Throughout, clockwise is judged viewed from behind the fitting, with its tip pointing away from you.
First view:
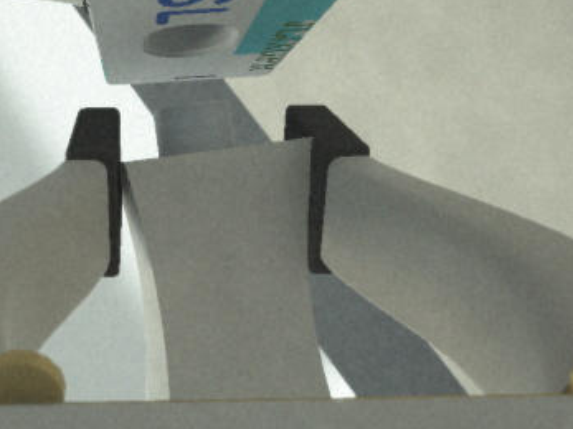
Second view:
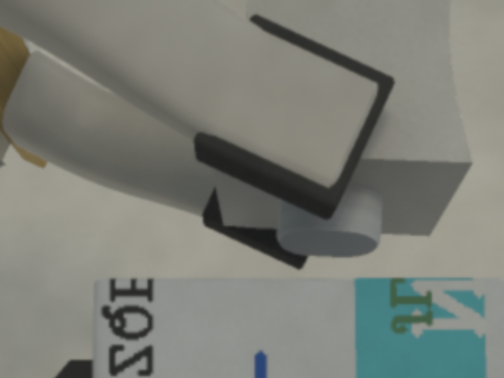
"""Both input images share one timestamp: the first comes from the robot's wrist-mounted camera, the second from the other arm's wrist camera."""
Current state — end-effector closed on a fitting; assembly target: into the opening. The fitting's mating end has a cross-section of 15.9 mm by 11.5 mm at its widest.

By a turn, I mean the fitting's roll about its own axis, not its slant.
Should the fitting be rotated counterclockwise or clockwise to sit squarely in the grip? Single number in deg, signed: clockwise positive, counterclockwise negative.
-5.5
